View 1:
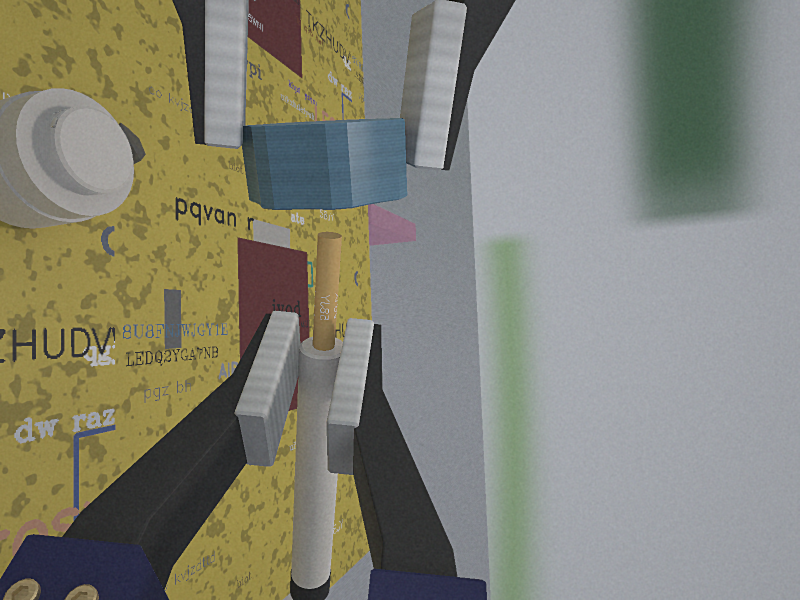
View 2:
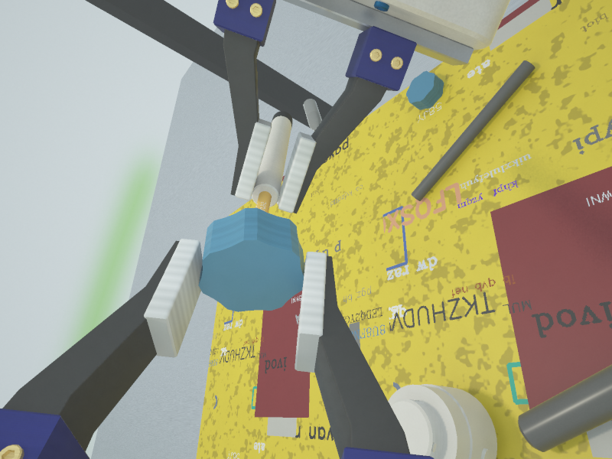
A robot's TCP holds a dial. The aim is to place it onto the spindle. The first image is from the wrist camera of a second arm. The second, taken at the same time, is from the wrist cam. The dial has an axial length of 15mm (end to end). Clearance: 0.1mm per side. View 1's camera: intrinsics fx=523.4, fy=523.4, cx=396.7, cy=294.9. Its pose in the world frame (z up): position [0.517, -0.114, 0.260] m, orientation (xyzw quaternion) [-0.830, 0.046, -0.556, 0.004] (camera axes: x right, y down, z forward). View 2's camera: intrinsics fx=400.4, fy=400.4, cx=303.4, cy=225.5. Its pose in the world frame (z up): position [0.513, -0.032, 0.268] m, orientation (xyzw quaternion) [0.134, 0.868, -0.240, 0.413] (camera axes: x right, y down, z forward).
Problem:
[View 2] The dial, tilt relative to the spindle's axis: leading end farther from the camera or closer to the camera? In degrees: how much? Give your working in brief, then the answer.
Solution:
If it were straight, the dial would be seen about 40° from end-on
It's seen about 44° from end-on
Its back end leans 44 - 40 = 4° farther from the camera, so its leading end points closer to the camera
Answer: Closer, 4°
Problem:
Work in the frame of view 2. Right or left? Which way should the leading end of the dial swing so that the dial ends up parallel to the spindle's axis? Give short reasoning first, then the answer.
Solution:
Leading end at (253, 246)
10 mm back along its center line: (253, 268)
If it were straight, that would be at (248, 266)
The difference has a component of 4.6 px right
At about 3.21 px/mm, that's 4.6 / 3.21 = 1.4 mm
Its back end leans asin(1.4 / 10) = 8° that way, so its leading end points left
Answer: Right
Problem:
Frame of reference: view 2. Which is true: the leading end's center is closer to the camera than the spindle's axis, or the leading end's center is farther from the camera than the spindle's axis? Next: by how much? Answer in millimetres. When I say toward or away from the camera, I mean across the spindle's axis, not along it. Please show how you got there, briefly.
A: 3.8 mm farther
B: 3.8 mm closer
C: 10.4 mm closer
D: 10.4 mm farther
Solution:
View 2: leading end at (253, 246), spindle at (255, 237)
View 1: leading end at (331, 196), spindle at (329, 235)
Let g be the gap along the axis, d the offset away from view 2's camera, and s the offset to the right in view 2
s ≈ -0.1 mm
In view 2 it looks 3.0 mm out along the axis: 0.62 g + 0.78 d = 3.0
In view 1 it looks 8.1 mm out along the axis: 0.96 g + 0.29 d + 0.02 s = 8.1
Solving: g = 9.6 mm, d = -3.8 mm
Answer: B
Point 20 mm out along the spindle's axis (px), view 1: (335, 142)
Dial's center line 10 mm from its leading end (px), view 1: (326, 146)
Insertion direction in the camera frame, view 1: [-0.10, 0.92, 0.38]
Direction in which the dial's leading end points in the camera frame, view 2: [-0.08, -0.66, 0.75]
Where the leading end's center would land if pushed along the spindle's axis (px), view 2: (257, 229)
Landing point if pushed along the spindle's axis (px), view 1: (328, 240)
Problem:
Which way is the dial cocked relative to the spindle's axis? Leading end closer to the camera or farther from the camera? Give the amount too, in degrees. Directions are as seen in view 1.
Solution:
Closer, 4°
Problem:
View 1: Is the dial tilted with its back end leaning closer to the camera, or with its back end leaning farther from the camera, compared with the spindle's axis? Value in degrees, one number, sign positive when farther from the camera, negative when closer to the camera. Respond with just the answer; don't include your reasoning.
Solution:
+4
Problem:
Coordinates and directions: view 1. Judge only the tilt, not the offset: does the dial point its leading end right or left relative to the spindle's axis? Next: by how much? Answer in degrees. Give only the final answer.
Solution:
Right, 8°
